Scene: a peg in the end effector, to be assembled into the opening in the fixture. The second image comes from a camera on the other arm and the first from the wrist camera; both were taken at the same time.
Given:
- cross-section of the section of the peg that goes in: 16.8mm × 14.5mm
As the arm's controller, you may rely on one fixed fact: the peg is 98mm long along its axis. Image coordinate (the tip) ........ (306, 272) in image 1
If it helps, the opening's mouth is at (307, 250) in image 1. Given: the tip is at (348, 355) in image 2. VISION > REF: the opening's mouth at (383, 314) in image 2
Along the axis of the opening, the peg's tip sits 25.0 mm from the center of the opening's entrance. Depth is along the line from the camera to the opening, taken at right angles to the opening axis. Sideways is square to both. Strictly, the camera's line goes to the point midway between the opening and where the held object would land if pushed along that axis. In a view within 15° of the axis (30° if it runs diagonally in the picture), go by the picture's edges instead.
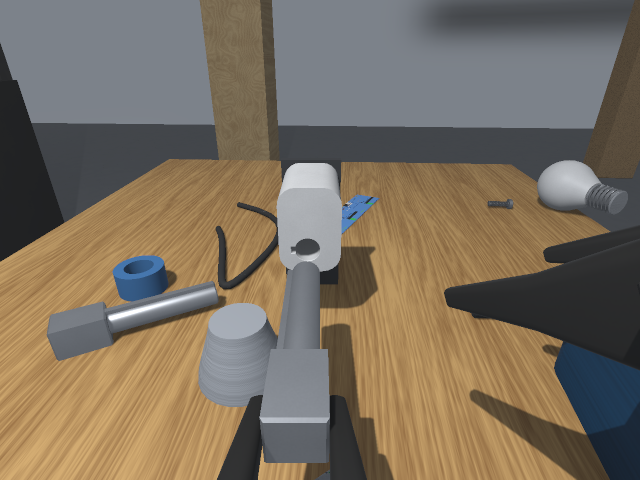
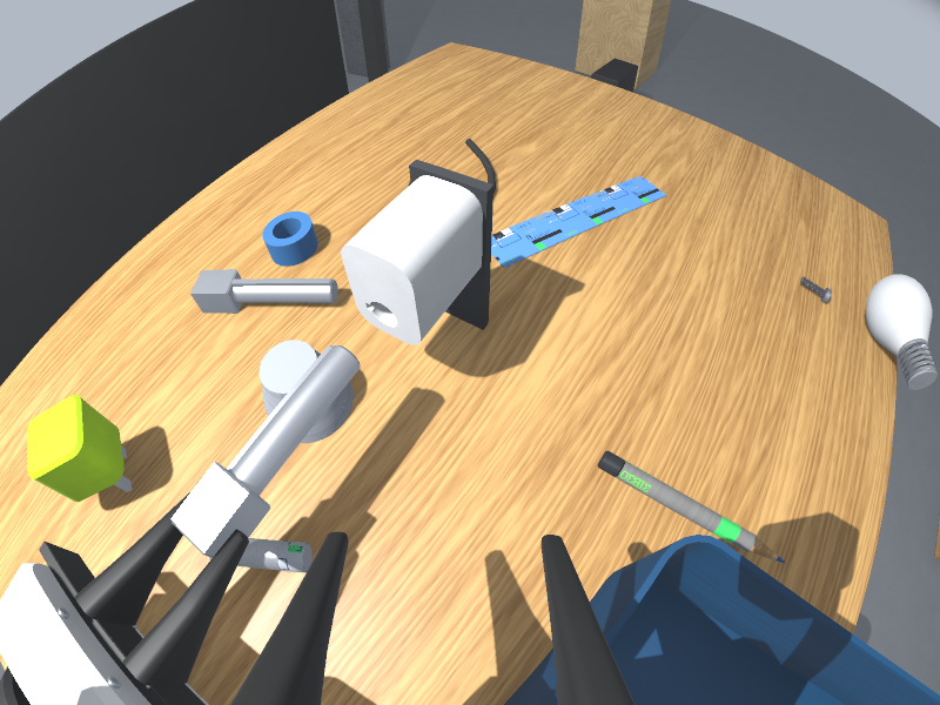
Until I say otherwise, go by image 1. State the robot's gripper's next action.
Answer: It's lined up and straight, so guide it straight in.
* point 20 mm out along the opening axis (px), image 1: (306, 267)
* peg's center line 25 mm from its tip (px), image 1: (304, 299)
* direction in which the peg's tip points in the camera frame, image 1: [0.00, -0.45, 0.89]
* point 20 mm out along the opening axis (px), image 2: (355, 347)
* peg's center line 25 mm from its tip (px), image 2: (310, 401)
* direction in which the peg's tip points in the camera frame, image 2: [0.52, -0.72, 0.47]
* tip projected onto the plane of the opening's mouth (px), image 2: (383, 314)
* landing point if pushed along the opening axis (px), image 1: (307, 250)
